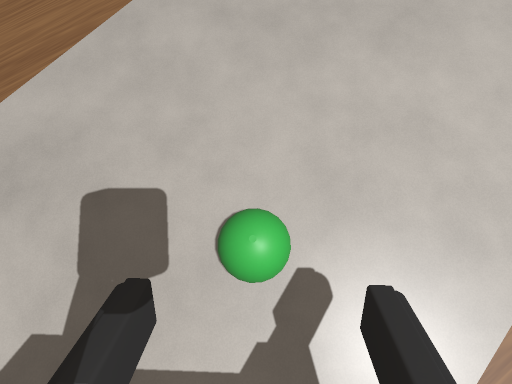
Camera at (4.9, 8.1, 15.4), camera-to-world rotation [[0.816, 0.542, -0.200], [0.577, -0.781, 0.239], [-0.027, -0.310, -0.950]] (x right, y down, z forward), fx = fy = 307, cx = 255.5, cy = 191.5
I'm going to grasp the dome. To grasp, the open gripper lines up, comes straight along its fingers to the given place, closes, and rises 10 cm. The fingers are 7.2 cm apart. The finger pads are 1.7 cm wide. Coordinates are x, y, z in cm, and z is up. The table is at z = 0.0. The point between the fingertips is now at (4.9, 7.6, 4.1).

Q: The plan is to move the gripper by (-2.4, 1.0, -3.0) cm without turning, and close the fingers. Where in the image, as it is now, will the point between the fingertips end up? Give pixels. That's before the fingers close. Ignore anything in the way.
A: (228, 250)

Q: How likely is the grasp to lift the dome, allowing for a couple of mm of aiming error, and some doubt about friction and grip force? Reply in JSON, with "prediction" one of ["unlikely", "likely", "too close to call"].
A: {"prediction": "unlikely"}

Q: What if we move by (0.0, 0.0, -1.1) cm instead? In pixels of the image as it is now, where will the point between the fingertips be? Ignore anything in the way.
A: (258, 303)

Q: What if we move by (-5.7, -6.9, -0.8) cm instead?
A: (14, 373)

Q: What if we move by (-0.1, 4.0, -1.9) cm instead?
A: (309, 221)

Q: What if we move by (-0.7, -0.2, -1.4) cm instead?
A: (240, 295)

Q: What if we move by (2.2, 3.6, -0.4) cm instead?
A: (361, 257)

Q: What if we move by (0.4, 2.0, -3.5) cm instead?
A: (289, 269)

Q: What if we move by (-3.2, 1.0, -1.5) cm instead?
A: (209, 234)

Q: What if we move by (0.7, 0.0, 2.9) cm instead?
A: (276, 324)
